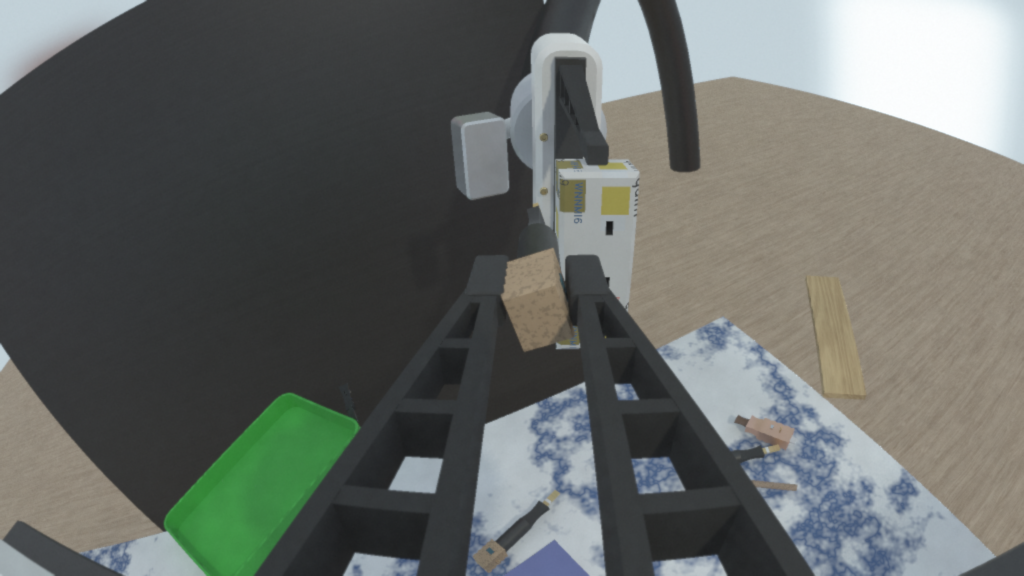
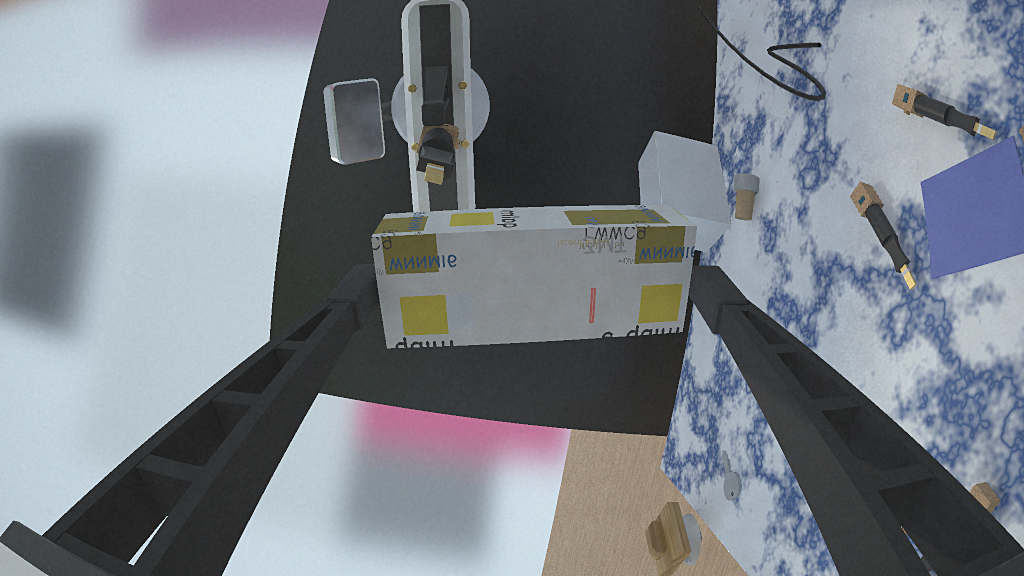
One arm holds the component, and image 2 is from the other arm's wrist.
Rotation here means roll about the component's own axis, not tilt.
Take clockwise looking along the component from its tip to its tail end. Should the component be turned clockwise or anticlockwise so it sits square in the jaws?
Anticlockwise
